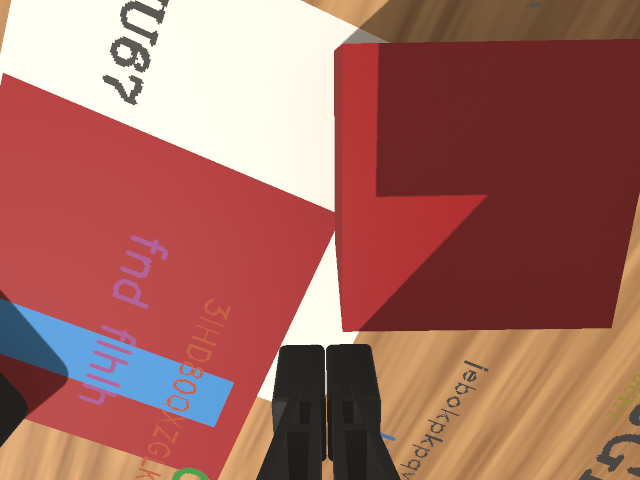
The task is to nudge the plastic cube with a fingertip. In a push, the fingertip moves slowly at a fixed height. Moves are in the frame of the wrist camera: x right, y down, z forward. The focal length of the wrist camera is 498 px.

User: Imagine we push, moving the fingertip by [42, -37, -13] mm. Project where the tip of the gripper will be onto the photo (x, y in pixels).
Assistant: [573, 176]

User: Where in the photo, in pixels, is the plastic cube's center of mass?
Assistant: [453, 169]

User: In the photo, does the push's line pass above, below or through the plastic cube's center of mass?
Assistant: Below it

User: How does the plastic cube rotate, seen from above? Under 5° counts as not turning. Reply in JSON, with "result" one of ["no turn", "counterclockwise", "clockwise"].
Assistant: {"result": "counterclockwise"}

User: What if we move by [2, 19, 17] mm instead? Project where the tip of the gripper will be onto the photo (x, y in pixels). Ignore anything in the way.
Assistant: [333, 436]

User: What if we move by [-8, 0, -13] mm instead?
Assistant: [281, 392]

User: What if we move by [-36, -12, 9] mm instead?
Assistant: [159, 306]

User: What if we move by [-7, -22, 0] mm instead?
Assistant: [290, 262]

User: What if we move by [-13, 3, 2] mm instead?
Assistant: [261, 385]
